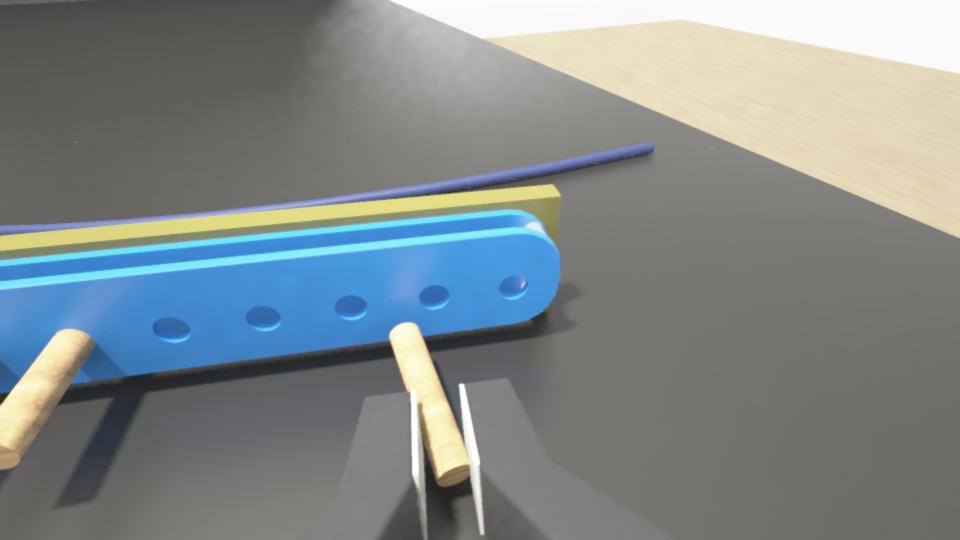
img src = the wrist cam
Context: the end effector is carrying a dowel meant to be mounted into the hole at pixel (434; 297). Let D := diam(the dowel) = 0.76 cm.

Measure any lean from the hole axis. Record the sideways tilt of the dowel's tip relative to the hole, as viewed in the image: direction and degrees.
Left, 11°
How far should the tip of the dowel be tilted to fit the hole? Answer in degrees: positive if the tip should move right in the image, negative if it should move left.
+11°
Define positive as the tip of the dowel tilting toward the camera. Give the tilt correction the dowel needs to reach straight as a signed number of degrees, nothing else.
-7
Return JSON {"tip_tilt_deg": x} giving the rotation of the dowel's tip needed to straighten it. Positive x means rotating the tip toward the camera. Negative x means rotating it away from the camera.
{"tip_tilt_deg": -7}
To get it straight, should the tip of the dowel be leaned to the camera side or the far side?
Lean it 7° to the far side.
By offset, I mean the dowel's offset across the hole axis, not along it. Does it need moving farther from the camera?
No.
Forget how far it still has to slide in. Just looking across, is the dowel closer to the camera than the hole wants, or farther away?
farther away
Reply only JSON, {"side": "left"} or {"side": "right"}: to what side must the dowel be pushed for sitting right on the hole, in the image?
{"side": "right"}
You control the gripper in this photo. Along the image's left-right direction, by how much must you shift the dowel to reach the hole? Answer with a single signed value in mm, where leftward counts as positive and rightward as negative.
-8.6 mm
